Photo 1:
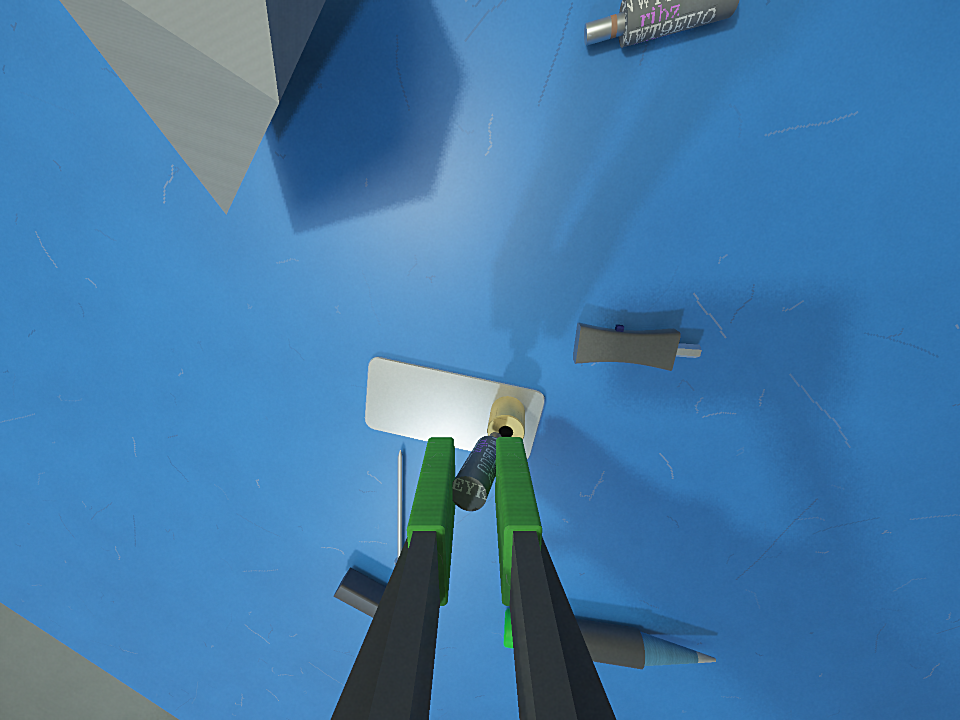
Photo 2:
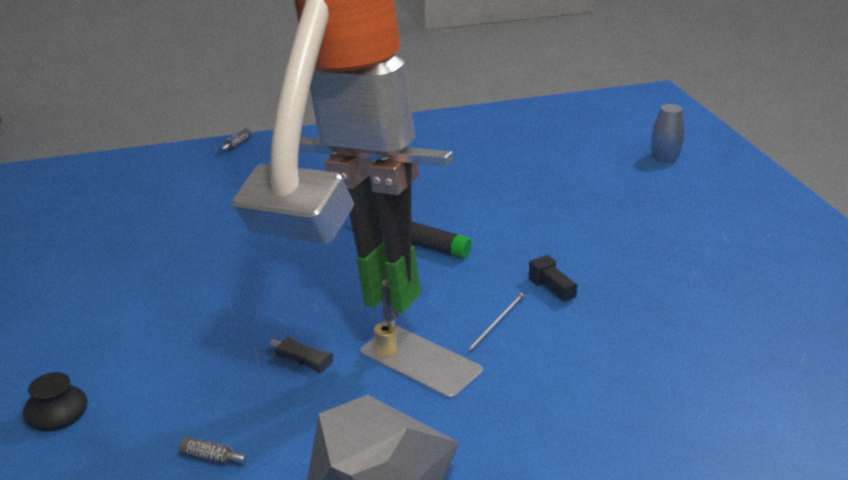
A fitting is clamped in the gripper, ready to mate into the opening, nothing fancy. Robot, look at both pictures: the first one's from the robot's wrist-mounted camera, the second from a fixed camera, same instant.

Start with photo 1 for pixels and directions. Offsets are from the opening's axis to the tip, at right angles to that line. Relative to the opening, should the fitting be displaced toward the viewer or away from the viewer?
Toward the viewer
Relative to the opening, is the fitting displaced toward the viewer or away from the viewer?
Away from the viewer
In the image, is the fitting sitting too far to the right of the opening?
No
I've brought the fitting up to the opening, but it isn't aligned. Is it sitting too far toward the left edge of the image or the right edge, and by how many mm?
The left edge, 3.7 mm
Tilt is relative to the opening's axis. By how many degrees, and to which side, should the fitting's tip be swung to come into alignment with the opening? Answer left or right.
8 degrees, left
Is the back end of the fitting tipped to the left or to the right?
left
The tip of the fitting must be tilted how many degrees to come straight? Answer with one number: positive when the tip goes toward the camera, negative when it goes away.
+8°
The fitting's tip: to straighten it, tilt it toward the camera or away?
Toward, by 8°.
